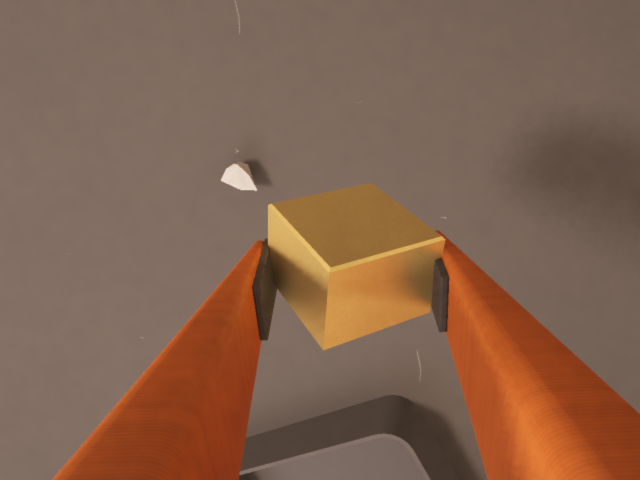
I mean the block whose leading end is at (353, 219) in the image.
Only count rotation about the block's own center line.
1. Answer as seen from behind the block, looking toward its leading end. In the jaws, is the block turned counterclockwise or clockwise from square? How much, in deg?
clockwise, 29 degrees
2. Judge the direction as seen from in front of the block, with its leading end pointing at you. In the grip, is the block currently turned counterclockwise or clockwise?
counterclockwise
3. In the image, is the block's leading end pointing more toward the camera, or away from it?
toward
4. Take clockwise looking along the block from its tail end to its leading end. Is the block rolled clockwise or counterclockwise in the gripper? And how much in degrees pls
clockwise, 29 degrees
